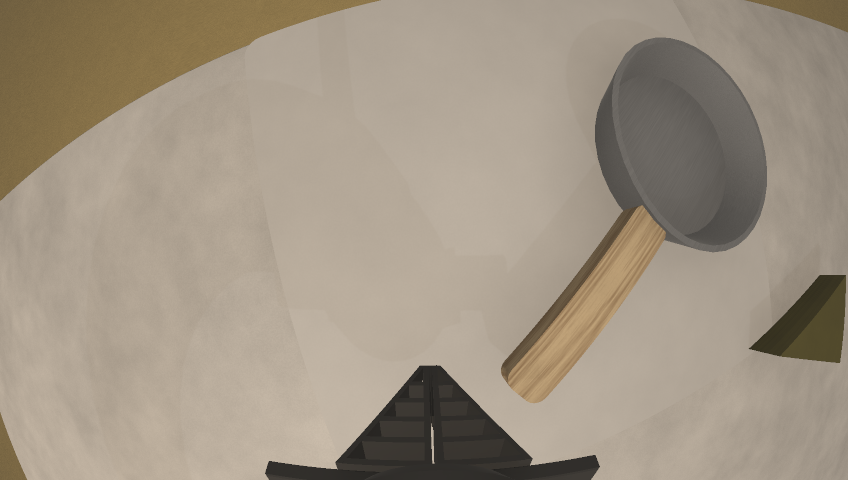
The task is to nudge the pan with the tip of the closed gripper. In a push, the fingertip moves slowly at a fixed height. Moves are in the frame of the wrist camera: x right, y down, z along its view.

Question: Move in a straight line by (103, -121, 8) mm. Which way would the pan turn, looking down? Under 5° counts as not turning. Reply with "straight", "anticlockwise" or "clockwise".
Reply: clockwise

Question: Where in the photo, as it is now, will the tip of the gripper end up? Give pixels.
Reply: (627, 117)
